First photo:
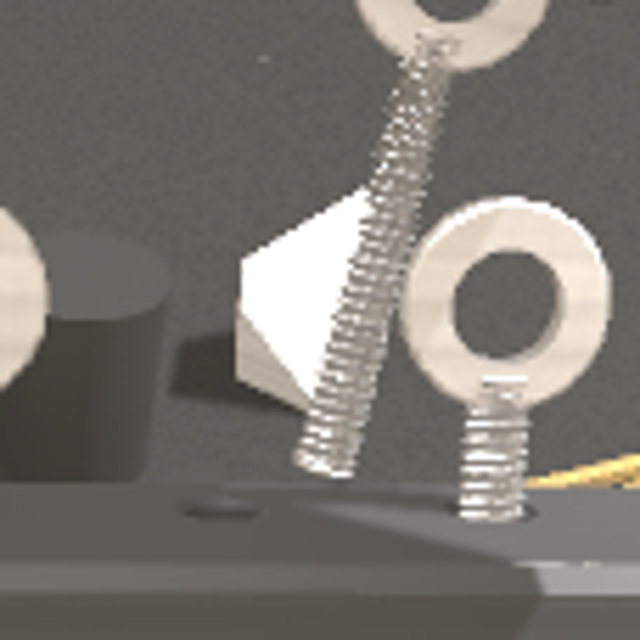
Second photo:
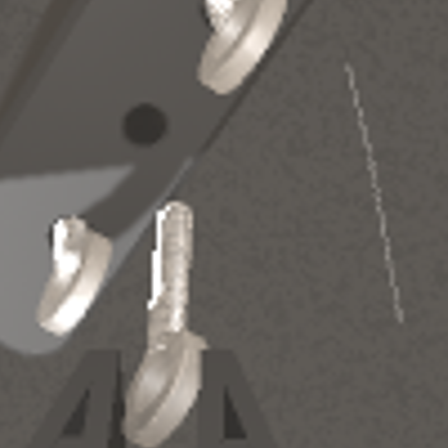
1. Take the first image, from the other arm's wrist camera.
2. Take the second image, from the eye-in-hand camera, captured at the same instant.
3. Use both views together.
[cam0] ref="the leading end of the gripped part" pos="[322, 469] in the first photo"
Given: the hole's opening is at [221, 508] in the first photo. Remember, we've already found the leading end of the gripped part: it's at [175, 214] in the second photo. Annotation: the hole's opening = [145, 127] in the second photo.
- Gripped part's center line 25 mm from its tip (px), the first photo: [426, 72]
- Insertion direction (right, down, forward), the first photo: [-0.02, 0.95, 0.31]
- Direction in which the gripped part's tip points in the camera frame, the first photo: [-0.23, 0.93, 0.30]
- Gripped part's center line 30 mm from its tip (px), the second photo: [163, 378]
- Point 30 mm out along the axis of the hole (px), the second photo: [167, 232]
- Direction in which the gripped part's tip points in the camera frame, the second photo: [0.07, -0.61, 0.79]
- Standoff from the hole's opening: 0.5 mm
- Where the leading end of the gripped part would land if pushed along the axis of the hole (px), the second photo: [175, 213]
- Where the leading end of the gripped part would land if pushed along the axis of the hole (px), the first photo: [322, 477]
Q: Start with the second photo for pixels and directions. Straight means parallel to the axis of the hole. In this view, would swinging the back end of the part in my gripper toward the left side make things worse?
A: Yes
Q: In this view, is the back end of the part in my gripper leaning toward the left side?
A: Yes
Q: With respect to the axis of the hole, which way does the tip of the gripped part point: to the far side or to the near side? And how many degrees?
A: Near side, 8.0°
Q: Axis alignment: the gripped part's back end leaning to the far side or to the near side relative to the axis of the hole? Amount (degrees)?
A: Far side, 8.0°
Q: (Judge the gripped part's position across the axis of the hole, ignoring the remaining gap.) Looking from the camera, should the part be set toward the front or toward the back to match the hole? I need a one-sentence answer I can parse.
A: It should be set toward the front.
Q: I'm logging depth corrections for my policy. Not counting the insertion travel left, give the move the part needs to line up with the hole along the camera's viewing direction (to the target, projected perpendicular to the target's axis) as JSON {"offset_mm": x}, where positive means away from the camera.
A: {"offset_mm": -11.4}
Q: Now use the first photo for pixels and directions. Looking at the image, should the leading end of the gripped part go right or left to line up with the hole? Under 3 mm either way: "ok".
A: Left
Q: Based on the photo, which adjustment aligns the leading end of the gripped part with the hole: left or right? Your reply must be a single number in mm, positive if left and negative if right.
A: 6.2
